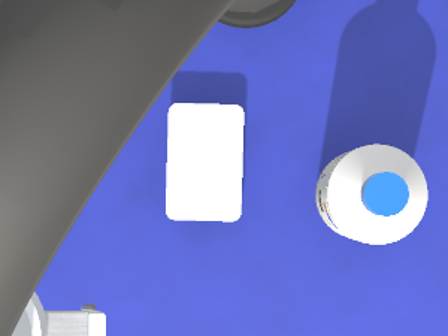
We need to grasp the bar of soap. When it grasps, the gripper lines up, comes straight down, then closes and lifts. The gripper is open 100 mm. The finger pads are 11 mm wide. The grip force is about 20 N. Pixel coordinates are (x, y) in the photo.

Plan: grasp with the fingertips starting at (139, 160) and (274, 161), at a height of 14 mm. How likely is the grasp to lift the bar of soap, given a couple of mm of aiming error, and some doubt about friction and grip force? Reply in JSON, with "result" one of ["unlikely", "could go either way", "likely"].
{"result": "likely"}
